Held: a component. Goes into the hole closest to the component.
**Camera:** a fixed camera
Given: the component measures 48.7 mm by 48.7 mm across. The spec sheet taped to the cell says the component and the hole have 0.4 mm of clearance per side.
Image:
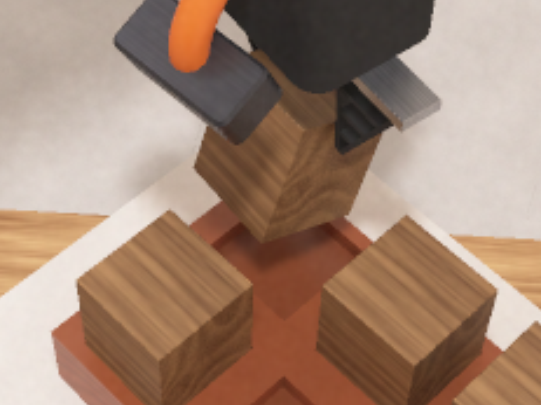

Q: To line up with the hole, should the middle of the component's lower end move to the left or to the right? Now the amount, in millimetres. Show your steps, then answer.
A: Leading end at [271, 192], hole at [285, 251]
Gap along the axis ≈ 32.7 mm
Pushed straight in, it lands at [269, 235]
Its miss has a component of 16.2 px to the left
Scale that way ≈ 2.28 px/mm
Offset = 16.2 / 2.28 = 7.1 mm
Answer: Right, 7.1 mm

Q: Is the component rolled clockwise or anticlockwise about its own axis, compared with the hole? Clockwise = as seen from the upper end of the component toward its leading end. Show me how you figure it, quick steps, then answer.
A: Across its leading end, its midline runs from [237, 156] to [306, 229]
Matched to the hole, that would run from [231, 158] to [312, 227]
So it's rolled about 8° clockwise
Answer: Clockwise

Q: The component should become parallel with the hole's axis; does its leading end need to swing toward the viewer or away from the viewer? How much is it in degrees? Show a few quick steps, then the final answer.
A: Leading end at [271, 192]
50 mm back along its center line: [305, 100]
If it were straight, that would be at [274, 119]
The difference has a component of 25.5 px away from the viewer
At about 1.96 px/mm, that's 25.5 / 1.96 = 13.0 mm
Its upper end leans asin(13.0 / 50) = 15° that way, so its leading end points toward the viewer
Answer: Away, 15 degrees

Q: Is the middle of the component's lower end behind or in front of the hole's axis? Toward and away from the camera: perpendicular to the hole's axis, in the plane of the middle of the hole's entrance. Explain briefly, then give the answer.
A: Leading end at [271, 192], hole at [285, 251]
Gap along the axis ≈ 32.7 mm
Pushed straight in, it lands at [269, 235]
Its miss has a component of 15.4 px away from the viewer
Scale that way ≈ 1.92 px/mm
Offset = 15.4 / 1.92 = 8.0 mm
Answer: Behind

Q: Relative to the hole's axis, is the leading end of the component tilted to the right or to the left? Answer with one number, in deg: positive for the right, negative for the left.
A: -14
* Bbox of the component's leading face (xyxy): [192, 144, 348, 244]
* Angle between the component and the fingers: 21 degrees
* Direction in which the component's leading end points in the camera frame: [-0.28, 0.78, 0.56]
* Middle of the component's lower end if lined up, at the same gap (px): [287, 208]
